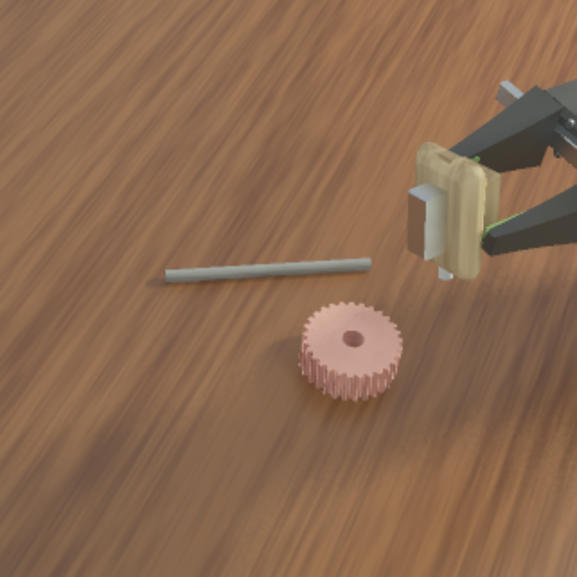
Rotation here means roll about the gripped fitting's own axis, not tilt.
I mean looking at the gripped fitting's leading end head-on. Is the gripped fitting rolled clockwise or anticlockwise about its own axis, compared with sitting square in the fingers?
anticlockwise
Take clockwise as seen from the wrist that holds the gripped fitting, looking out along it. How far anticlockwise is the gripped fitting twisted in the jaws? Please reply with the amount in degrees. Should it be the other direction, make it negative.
-16
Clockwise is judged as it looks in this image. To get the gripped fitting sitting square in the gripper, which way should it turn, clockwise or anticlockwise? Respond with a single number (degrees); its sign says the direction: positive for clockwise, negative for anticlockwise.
16
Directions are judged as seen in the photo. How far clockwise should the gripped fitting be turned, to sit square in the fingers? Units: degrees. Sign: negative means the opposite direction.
16
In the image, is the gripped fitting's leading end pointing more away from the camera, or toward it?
toward
